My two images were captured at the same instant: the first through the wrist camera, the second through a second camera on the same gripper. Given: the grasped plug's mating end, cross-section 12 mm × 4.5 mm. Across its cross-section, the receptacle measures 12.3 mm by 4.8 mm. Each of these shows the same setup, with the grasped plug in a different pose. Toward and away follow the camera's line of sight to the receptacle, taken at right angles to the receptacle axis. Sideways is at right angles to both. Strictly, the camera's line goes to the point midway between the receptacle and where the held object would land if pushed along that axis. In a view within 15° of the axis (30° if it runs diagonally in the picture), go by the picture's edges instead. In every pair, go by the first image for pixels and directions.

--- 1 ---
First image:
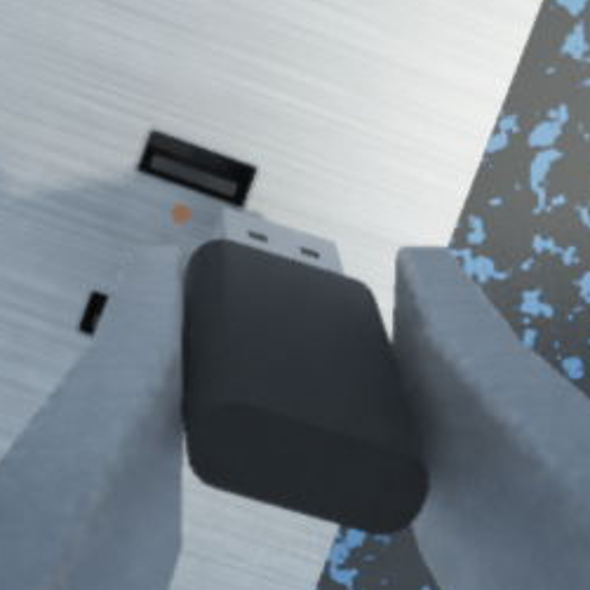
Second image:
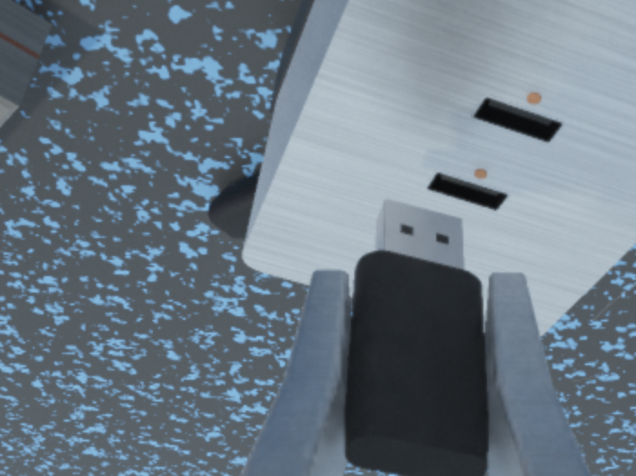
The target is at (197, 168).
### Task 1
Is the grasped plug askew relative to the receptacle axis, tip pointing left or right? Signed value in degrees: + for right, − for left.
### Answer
4.5
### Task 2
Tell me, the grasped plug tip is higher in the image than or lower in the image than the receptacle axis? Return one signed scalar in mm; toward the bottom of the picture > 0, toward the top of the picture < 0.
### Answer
6
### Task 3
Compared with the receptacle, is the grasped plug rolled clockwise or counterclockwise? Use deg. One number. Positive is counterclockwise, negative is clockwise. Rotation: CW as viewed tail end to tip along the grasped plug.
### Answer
2.5

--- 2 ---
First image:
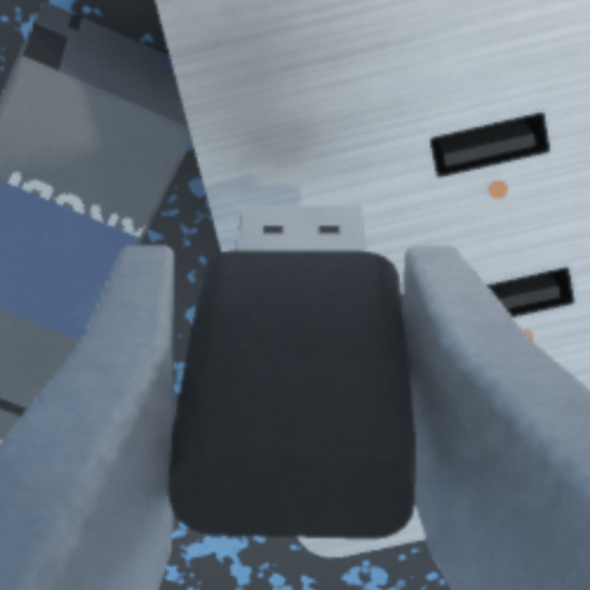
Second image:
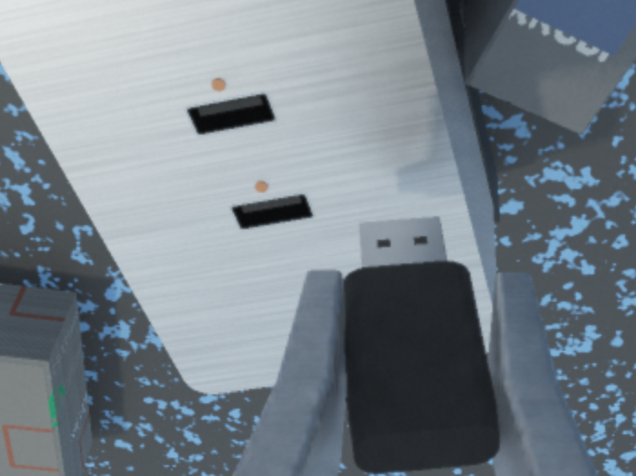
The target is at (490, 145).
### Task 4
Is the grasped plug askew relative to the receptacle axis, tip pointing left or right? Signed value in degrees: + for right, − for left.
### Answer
6.8
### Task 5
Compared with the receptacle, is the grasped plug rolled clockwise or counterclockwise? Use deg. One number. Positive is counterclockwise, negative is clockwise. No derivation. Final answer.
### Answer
-11.4
